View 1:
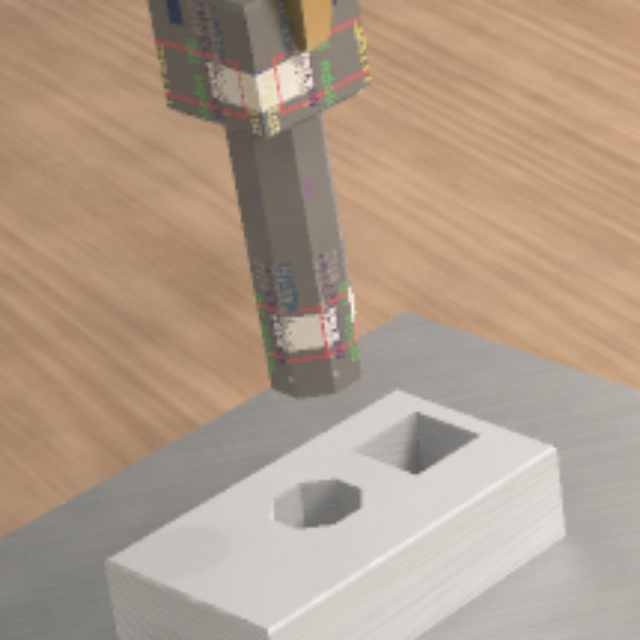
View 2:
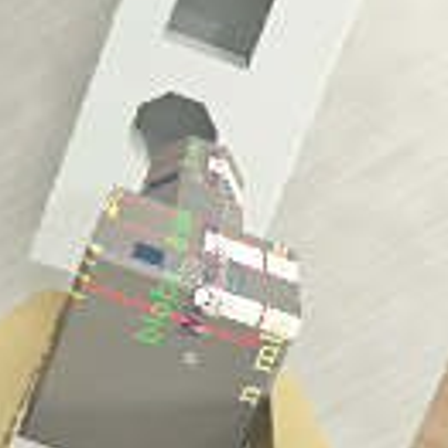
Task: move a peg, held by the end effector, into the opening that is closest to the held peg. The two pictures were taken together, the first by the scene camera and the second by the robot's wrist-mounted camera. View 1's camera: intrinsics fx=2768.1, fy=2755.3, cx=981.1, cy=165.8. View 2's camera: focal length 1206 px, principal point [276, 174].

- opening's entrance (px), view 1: [316, 503]
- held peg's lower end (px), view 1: [317, 374]
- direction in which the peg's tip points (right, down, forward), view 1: [0.04, 0.89, 0.45]
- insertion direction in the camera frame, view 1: [0.02, 0.91, 0.42]
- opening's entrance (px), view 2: [172, 136]
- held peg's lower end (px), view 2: [193, 183]
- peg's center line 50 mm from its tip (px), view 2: [176, 271]
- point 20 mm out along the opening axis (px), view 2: [167, 156]
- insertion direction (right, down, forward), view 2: [-0.03, -0.23, 0.97]
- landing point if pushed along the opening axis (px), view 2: [199, 147]
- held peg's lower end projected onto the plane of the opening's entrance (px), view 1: [337, 512]
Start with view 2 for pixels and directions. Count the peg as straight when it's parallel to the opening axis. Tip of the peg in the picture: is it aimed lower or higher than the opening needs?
higher
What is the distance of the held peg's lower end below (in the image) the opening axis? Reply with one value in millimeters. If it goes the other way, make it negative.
2.5
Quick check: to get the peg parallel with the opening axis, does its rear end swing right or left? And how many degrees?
right, 0.5°
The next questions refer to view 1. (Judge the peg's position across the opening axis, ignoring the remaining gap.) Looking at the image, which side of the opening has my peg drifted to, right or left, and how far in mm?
Right, 3.9 mm
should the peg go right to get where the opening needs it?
no
